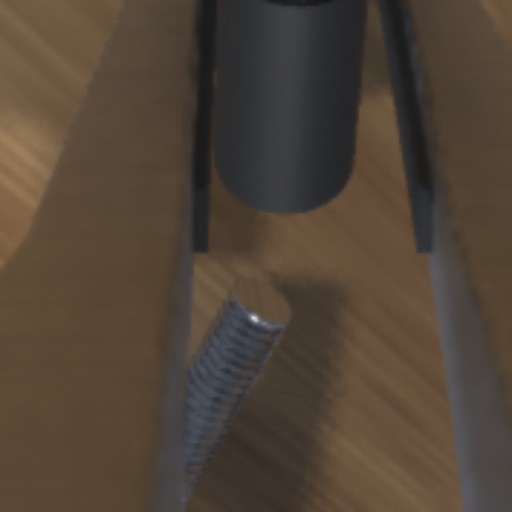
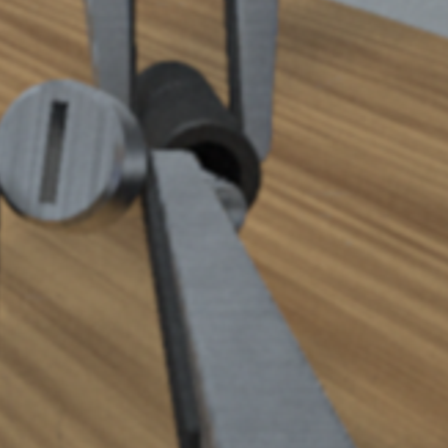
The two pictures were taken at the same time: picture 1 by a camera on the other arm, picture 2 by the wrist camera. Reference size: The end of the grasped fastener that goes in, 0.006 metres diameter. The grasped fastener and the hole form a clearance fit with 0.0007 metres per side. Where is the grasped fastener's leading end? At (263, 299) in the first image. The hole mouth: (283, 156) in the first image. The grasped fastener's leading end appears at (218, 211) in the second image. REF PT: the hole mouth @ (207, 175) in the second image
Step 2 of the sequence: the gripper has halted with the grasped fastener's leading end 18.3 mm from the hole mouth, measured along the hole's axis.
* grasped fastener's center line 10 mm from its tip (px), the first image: (210, 390)
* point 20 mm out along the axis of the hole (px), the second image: (232, 221)
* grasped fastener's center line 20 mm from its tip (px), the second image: (139, 182)
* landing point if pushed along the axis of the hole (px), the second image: (197, 170)
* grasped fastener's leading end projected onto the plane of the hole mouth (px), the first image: (270, 161)
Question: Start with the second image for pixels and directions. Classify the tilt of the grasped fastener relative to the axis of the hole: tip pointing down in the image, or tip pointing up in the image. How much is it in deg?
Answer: 19° down
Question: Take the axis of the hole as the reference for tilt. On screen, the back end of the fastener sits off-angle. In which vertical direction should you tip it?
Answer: Down
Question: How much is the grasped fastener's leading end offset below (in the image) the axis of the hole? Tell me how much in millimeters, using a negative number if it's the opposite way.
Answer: -1
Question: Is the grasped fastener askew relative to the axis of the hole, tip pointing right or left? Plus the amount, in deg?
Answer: 26° right
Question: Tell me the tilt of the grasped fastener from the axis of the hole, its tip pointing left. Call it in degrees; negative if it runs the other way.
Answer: -26
